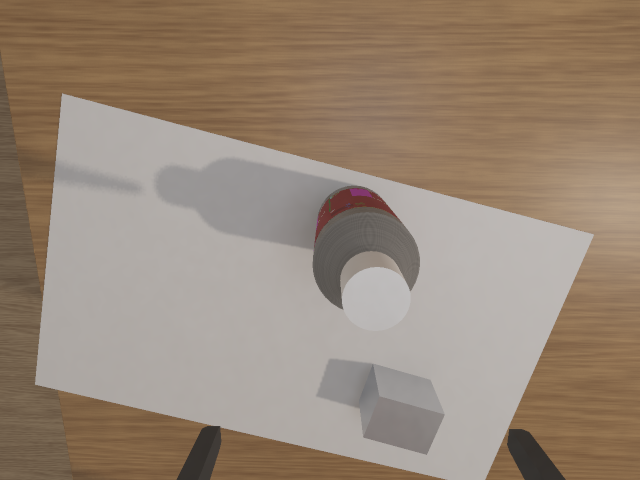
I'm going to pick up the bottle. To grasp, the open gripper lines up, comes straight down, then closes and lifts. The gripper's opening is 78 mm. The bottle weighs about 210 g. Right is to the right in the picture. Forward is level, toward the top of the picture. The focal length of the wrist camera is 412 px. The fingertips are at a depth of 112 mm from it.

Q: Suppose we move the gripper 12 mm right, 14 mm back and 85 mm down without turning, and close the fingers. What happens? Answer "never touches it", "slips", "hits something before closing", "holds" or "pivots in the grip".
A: never touches it

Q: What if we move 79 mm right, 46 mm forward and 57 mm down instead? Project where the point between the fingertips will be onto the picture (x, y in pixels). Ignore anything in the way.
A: (565, 225)

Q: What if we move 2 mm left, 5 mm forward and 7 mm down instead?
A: (356, 401)

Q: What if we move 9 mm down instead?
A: (360, 413)
